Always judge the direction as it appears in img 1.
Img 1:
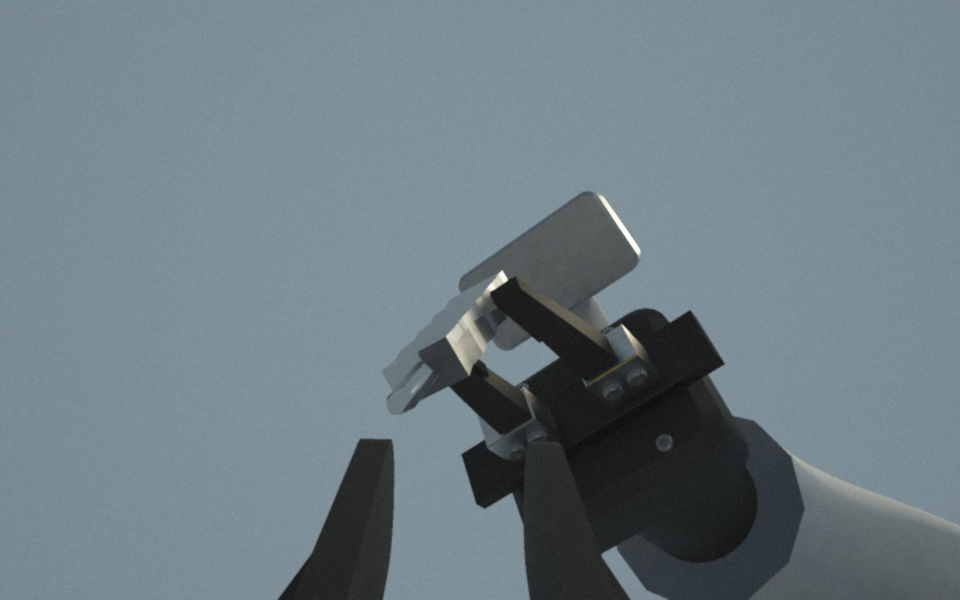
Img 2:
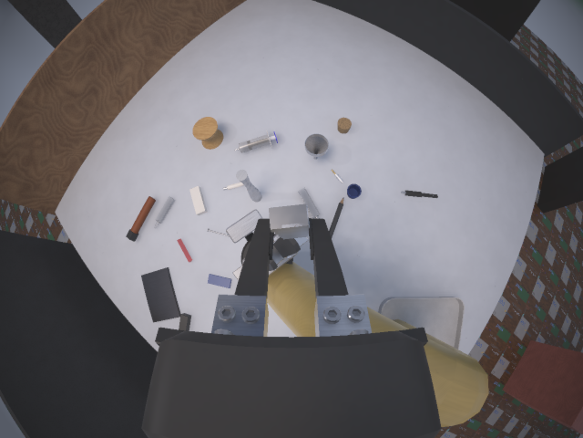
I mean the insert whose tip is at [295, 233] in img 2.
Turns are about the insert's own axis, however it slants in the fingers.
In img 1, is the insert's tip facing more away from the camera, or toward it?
Toward
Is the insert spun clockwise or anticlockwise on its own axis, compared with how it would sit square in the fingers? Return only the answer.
Clockwise
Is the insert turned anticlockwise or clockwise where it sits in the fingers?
Clockwise
